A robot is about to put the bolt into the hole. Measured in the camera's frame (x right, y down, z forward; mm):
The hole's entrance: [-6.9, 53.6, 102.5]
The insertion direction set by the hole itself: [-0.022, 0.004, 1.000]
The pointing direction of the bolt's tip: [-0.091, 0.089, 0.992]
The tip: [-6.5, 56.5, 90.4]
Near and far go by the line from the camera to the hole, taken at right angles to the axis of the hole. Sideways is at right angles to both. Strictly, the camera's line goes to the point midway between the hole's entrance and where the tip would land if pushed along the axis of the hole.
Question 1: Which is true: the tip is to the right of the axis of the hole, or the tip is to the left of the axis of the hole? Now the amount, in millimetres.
right, 0.3 mm
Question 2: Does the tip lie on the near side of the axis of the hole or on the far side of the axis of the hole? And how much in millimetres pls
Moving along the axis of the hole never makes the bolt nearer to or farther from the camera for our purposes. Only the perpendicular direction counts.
far side, 3.0 mm
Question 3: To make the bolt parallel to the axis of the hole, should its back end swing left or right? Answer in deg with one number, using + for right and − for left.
-3.5
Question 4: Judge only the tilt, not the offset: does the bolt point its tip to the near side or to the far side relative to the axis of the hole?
far side
